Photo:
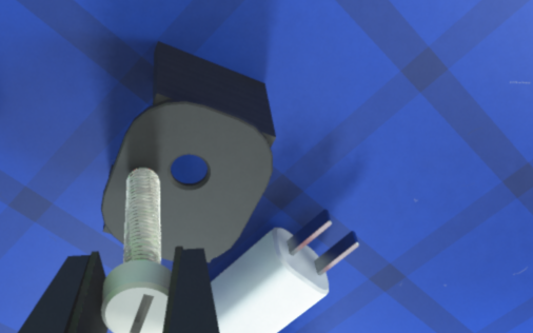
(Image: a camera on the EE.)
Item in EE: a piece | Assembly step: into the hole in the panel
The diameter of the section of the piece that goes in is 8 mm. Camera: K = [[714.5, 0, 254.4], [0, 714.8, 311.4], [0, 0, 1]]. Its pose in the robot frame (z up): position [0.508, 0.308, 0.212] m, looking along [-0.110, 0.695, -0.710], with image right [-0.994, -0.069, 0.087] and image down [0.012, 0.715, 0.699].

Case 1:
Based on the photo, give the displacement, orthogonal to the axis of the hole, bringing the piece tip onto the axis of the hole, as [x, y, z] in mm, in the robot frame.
[-11.2, -1.8, 0.0]
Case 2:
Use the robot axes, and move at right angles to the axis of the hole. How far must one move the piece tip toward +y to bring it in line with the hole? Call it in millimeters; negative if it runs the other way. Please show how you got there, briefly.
Move to the right ≈ 11.1 mm, along [-1.00, 0.02, 0.00]
Move further from the camera ≈ -2.0 mm, along [0.02, 1.00, 0.00]
y: 11.1 × 0.02 + -2.0 × 1.0 = -1.8 mm
Final answer: -1.8
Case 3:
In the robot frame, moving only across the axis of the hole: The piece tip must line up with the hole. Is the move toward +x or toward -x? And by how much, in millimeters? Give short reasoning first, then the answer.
Move to the right ≈ 11.1 mm, along [-1.00, 0.02, 0.00]
Move further from the camera ≈ -2.0 mm, along [0.02, 1.00, 0.00]
x: 11.1 × -1.0 + -2.0 × 0.02 = -11.1 mm
Final answer: 11.1 mm -x
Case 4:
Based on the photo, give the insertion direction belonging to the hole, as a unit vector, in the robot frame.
[0.00, 0.00, -1.00]
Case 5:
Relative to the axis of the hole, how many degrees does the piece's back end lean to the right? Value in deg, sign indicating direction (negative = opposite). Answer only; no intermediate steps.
1
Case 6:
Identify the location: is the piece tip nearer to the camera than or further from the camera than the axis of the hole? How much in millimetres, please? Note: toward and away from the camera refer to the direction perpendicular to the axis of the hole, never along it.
2.0 mm further
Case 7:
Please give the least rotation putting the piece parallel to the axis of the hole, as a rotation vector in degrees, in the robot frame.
[-4, 1, 0]
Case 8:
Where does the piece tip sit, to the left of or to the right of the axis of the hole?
left
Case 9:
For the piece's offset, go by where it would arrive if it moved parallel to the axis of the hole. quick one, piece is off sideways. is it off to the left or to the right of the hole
to the left
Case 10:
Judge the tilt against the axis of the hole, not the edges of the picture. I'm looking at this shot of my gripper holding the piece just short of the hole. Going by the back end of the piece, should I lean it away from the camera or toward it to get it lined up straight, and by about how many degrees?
Away from the camera, 4°
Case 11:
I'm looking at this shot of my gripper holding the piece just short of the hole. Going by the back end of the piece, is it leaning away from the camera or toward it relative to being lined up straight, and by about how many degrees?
Toward the camera, 4°
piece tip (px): (143, 181)
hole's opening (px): (189, 172)
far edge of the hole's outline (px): (188, 187)
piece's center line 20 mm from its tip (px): (142, 227)
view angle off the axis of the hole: 33 degrees
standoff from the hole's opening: 1.4 mm
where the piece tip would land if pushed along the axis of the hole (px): (143, 178)
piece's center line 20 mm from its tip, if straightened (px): (141, 231)
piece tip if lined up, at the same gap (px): (189, 175)
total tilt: 4 degrees
